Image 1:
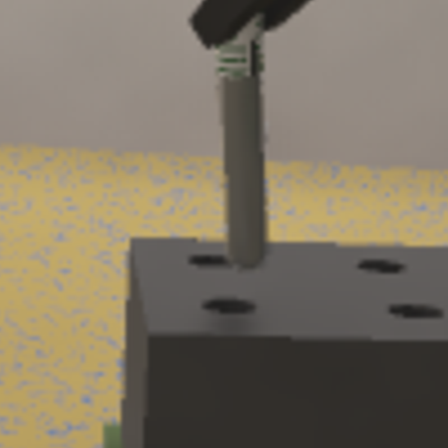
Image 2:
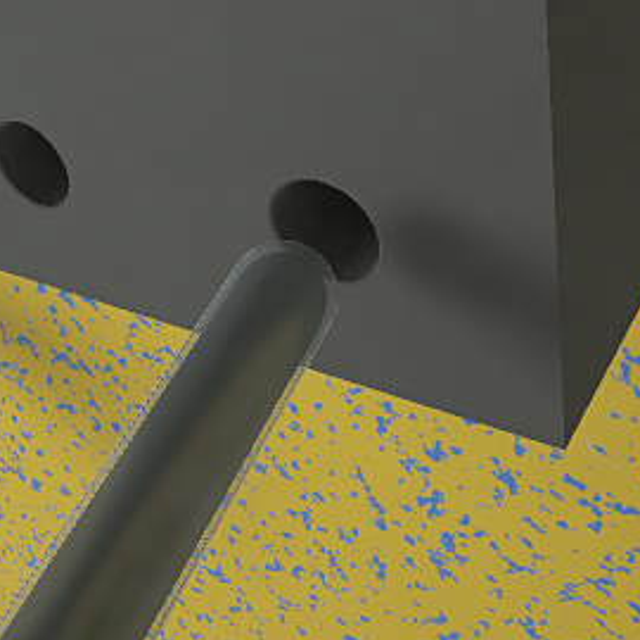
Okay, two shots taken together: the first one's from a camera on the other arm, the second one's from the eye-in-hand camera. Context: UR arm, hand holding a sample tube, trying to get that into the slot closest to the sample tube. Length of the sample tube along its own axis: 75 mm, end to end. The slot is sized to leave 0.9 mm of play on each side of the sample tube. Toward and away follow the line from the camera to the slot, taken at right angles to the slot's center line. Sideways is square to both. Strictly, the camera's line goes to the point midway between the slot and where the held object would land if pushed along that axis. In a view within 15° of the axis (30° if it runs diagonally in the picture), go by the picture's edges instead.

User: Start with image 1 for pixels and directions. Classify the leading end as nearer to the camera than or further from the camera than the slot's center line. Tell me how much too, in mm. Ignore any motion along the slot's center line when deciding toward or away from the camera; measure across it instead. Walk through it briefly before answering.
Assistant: Image 1: leading end at (248, 272), slot at (229, 305)
Image 2: leading end at (304, 259), slot at (323, 233)
Let g be the gap along the axis, d the offset away from image 1's camera, and s the offset to the right in image 1
s ≈ 3.1 mm
In image 1 it looks 6.1 mm out along the axis: 0.97 g + 0.26 d = 6.1
In image 2 it looks 0.3 mm across the axis (right is positive): -0.84 d - 0.55 s = 0.3
Solving: g = 6.9 mm, d = -2.4 mm
Final answer: 2.4 mm nearer
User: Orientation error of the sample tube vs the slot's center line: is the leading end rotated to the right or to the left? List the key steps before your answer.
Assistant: Leading end at (248, 272)
30 mm back along its center line: (241, 109)
If it were straight, that would be at (258, 106)
The difference has a component of 16.2 px to the left
At about 5.75 px/mm, that's 16.2 / 5.75 = 2.8 mm
Its rear end leans asin(2.8 / 30) = 5° that way, so its leading end points to the right
Final answer: right
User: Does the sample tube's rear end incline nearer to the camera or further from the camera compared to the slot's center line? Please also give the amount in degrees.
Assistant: 6° nearer
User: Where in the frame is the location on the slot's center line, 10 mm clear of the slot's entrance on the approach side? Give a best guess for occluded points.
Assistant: (232, 251)
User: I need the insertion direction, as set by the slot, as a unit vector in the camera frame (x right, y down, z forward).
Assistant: [-0.05, 0.98, 0.19]
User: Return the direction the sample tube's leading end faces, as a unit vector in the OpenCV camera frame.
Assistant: [0.05, 0.96, 0.29]
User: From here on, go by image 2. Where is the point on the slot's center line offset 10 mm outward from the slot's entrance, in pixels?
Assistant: (258, 304)
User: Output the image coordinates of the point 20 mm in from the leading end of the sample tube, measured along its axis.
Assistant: (178, 466)
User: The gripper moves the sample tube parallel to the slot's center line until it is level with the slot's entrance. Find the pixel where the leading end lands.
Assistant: (348, 211)
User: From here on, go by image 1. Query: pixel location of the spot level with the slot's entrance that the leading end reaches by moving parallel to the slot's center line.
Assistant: (246, 310)
